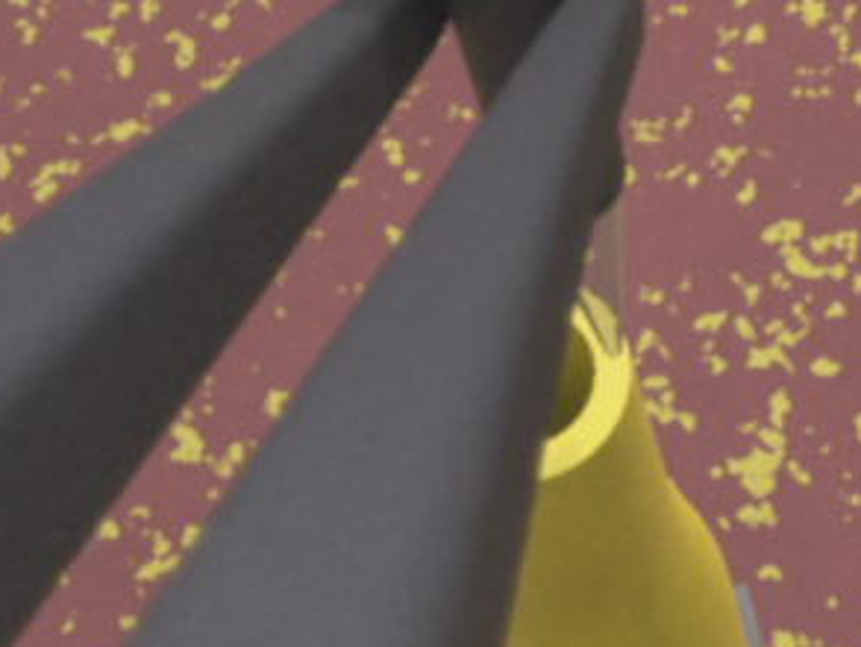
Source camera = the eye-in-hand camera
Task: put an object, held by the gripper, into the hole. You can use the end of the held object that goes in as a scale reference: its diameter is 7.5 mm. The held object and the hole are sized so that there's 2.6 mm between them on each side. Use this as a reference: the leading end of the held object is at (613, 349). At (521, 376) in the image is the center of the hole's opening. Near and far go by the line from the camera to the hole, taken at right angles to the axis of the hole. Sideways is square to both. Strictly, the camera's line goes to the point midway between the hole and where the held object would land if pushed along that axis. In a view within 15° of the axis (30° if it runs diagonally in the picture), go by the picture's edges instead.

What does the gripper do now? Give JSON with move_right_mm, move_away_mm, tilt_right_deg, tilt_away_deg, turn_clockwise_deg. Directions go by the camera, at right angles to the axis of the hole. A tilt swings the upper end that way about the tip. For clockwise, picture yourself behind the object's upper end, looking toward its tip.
{"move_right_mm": -7.9, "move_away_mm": 4.5, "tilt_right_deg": -1, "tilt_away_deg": 2, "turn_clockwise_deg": 0}
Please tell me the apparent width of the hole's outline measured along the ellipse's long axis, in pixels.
152 px
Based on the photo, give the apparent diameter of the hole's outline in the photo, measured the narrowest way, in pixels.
138 px
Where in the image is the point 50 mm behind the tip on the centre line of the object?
(538, 69)
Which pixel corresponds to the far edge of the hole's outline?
(499, 311)
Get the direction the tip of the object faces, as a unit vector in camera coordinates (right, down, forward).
[0.05, 0.52, 0.86]
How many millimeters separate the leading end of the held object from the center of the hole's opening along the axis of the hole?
9 mm
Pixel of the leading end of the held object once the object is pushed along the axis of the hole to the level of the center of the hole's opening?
(626, 389)
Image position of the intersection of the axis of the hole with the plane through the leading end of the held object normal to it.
(505, 336)
